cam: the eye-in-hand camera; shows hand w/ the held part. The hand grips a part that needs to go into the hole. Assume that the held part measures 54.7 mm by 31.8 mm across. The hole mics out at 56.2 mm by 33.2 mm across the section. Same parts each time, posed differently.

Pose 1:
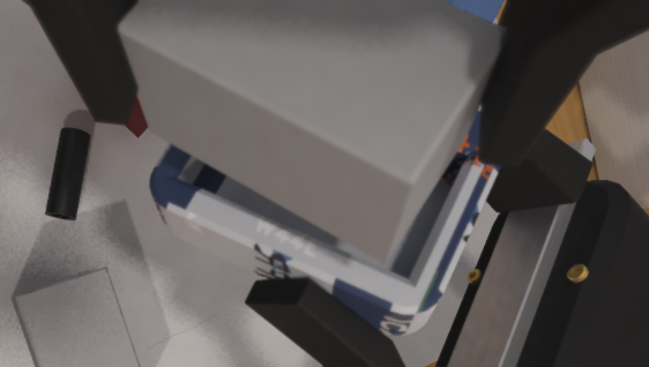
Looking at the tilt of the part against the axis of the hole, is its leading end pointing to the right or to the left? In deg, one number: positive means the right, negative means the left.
-1
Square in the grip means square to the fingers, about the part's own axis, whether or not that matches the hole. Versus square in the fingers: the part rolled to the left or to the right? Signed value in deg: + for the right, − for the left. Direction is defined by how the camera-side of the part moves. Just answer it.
-24
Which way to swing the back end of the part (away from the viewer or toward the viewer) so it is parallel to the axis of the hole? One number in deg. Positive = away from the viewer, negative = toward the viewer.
1
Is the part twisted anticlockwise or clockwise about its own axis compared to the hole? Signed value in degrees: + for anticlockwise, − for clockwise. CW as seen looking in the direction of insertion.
-6
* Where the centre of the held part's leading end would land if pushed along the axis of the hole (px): (304, 173)
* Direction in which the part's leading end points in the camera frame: [0.07, 0.36, 0.93]

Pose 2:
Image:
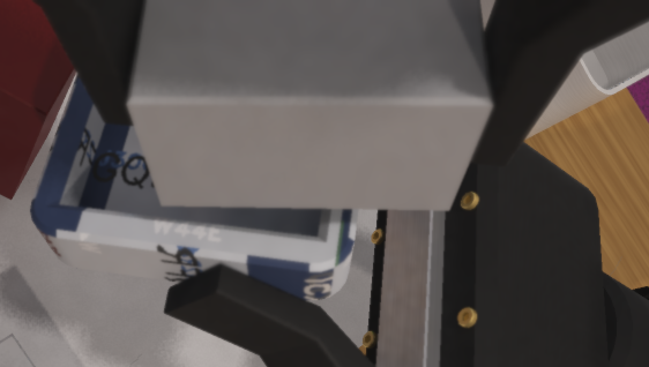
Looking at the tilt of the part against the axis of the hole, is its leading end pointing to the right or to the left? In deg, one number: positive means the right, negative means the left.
0
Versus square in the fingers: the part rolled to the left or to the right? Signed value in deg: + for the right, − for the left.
7
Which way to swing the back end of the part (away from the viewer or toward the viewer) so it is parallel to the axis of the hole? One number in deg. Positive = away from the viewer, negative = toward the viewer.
0
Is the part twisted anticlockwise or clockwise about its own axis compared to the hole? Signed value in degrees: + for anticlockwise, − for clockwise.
7
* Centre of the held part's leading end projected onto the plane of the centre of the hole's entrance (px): (303, 166)
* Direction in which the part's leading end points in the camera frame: [0.06, 0.42, 0.90]

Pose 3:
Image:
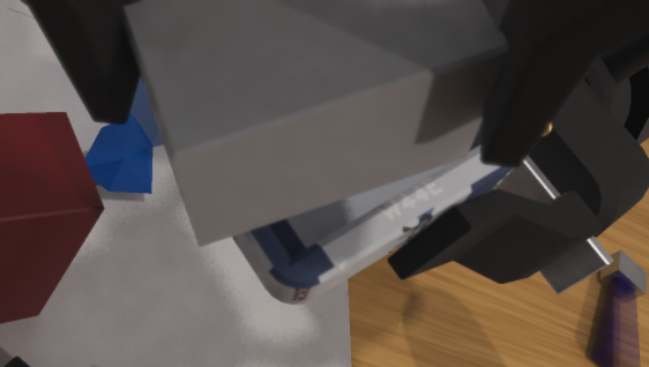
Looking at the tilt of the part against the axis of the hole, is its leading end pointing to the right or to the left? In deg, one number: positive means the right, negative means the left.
7
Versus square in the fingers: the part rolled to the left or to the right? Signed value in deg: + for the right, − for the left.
29
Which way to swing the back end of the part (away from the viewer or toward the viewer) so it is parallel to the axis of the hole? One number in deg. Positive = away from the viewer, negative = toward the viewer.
-5
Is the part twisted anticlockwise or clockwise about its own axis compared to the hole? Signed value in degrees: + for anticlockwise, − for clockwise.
-13
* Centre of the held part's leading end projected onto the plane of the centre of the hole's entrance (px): (298, 169)
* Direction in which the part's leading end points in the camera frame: [0.07, 0.38, 0.92]

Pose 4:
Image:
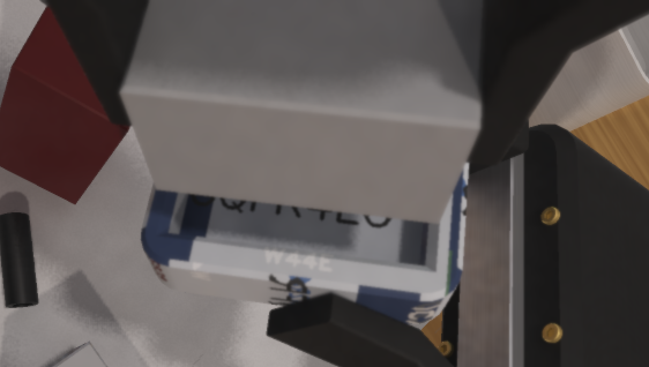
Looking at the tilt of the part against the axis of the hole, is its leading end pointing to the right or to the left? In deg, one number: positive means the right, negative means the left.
0
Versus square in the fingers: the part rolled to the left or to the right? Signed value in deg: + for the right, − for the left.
0
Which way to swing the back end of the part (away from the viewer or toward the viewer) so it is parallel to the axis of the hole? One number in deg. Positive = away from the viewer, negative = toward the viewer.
0
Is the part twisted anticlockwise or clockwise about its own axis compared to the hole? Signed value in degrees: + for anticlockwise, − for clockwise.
0
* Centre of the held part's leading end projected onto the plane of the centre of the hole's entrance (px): (304, 178)
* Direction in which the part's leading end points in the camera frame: [0.07, 0.38, 0.92]

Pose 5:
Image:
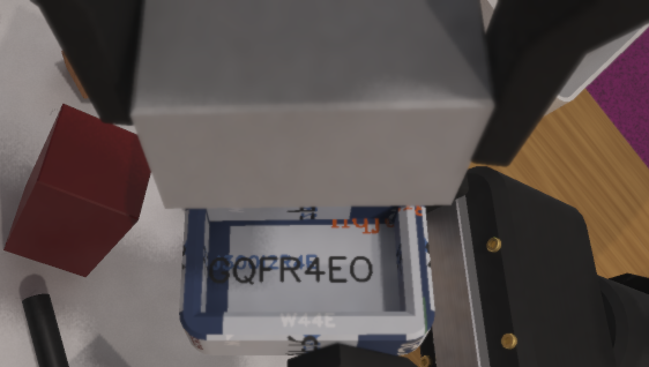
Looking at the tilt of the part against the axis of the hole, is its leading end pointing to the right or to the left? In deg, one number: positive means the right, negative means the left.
0
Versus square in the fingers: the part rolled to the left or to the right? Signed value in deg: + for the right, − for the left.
9
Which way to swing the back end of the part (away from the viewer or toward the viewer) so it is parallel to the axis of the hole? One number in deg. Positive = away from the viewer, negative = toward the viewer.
0
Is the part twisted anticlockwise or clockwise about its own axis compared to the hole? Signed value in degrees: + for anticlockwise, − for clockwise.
0
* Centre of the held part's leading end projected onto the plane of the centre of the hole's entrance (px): (301, 255)
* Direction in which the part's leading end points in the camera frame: [0.07, 0.38, 0.92]

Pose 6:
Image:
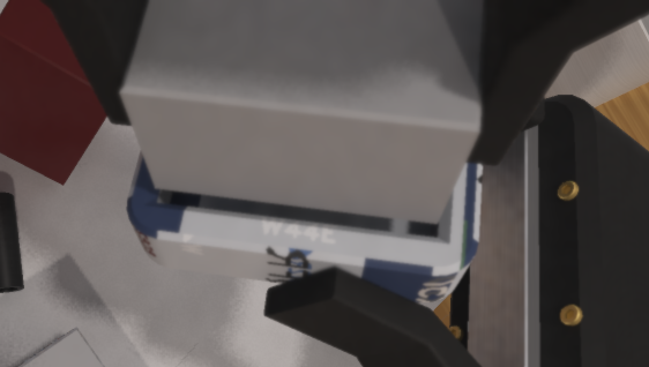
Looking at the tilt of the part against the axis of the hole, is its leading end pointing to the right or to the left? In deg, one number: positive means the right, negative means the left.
0
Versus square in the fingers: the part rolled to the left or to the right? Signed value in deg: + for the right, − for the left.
0
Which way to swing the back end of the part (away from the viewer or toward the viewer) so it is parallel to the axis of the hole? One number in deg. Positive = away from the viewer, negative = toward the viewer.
0
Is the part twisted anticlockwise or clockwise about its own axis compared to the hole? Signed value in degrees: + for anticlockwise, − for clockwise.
0
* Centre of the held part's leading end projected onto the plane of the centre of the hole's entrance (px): (304, 143)
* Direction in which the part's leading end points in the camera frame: [0.06, 0.37, 0.93]
